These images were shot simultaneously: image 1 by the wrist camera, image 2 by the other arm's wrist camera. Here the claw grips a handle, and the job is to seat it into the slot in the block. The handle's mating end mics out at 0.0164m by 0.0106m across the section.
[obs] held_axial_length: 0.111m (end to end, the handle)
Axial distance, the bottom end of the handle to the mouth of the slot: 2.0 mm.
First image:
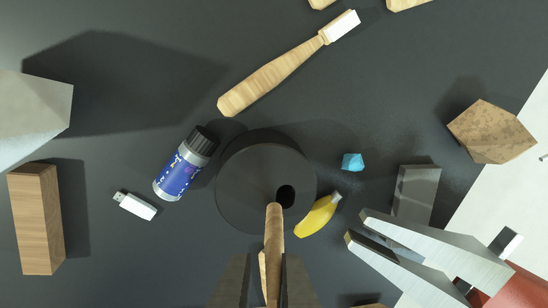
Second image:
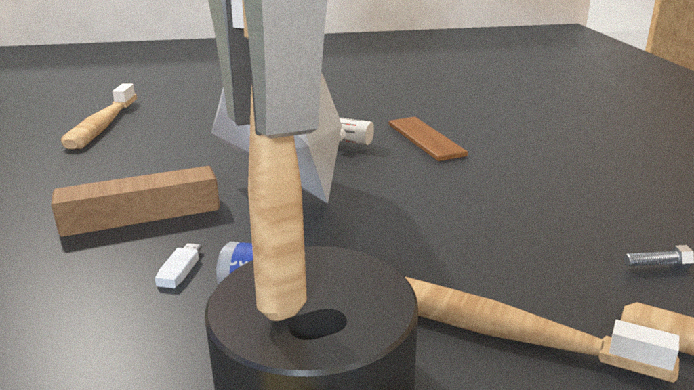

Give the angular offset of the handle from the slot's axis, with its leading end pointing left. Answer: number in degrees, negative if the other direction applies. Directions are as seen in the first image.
-6
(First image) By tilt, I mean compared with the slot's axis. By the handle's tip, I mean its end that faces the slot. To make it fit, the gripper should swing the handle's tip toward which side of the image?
Left
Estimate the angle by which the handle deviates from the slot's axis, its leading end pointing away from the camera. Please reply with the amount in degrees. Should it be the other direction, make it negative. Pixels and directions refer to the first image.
5
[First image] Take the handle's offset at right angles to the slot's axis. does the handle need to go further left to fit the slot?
no
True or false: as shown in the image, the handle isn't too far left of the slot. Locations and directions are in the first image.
False
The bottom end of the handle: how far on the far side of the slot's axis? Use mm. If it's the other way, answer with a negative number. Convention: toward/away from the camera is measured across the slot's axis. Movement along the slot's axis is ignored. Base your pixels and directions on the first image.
6.5
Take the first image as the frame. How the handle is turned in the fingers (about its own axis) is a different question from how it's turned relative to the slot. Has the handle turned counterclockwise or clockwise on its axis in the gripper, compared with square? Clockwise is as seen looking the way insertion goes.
counterclockwise
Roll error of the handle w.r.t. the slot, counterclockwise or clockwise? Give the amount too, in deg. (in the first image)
11° counterclockwise
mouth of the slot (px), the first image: [285, 197]
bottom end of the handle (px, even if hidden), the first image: [274, 210]
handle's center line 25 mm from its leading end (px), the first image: [274, 229]
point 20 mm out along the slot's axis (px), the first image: [290, 212]
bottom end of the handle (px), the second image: [282, 313]
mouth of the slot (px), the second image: [317, 323]
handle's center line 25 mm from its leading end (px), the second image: [278, 241]
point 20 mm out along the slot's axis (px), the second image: [315, 270]
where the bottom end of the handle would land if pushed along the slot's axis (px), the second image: [283, 318]
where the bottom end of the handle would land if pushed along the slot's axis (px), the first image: [274, 208]
